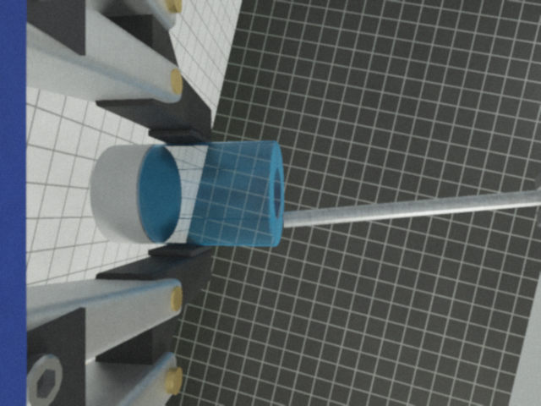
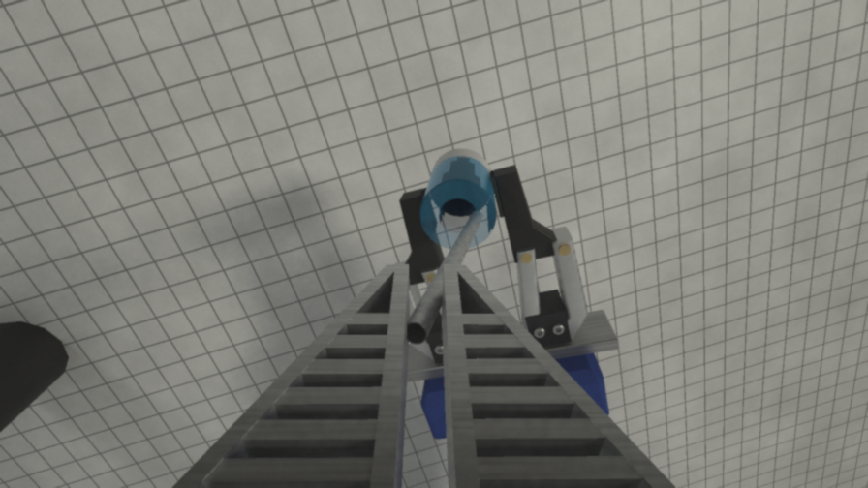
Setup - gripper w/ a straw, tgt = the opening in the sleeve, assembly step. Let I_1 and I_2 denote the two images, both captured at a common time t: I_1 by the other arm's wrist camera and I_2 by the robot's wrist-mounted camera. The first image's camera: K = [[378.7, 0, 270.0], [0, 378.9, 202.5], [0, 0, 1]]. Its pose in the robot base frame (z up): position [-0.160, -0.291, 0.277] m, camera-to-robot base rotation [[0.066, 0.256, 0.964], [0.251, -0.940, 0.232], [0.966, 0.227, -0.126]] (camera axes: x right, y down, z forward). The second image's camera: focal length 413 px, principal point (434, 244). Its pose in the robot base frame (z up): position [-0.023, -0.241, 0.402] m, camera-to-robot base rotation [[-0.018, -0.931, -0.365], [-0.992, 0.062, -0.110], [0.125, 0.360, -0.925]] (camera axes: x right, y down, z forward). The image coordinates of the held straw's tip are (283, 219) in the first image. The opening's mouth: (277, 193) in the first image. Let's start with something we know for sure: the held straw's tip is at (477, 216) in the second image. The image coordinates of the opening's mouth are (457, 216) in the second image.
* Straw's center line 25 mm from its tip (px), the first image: (381, 211)
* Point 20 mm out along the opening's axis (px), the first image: (358, 193)
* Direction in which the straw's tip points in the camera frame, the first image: [-1.00, 0.08, -0.03]
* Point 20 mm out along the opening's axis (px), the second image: (455, 241)
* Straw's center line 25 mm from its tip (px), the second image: (466, 236)
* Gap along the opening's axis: 1.5 mm
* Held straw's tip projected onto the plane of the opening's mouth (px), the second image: (477, 214)
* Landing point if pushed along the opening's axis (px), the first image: (277, 219)
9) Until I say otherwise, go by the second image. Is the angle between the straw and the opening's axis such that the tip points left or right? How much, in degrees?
7.7 deg right
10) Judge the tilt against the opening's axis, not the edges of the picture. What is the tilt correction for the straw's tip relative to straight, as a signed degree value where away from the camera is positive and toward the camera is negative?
-9.2°
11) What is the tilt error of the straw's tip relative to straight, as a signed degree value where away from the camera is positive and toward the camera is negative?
+9.2°
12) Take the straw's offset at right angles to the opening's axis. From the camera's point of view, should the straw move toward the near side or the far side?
Toward the far side.
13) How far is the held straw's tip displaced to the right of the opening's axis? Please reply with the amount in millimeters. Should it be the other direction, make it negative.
6.6
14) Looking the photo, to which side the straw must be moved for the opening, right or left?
Left
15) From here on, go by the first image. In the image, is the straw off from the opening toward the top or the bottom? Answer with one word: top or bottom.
bottom
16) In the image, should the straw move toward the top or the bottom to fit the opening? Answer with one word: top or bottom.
top
